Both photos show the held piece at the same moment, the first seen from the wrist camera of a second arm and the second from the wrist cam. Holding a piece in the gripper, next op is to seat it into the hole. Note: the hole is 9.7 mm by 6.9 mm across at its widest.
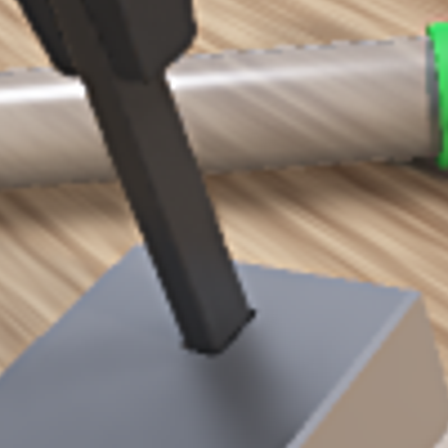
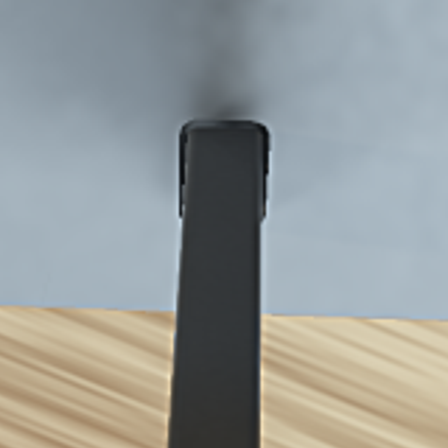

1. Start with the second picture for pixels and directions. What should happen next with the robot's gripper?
It's lined up and straight, so push it straight in.
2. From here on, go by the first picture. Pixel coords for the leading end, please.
(218, 327)
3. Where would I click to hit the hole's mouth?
(218, 329)
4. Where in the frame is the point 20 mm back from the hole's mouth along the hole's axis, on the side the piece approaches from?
(169, 201)
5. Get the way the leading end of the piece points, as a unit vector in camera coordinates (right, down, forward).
[0.24, 0.86, 0.46]
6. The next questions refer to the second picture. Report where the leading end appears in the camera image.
(223, 176)
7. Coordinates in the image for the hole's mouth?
(223, 175)
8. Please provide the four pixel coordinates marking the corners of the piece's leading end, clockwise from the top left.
(187, 126), (262, 129), (257, 224), (185, 221)
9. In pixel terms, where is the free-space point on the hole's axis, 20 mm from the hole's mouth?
(218, 335)
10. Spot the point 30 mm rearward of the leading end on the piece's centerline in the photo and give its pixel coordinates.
(214, 431)
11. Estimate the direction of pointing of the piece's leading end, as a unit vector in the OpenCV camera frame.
[0.03, -0.72, 0.70]
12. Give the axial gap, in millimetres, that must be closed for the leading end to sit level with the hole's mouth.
0 mm
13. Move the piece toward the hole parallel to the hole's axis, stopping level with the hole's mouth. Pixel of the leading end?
(223, 175)
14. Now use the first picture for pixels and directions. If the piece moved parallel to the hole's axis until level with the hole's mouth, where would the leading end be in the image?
(218, 328)
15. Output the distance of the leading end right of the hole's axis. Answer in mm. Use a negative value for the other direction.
0
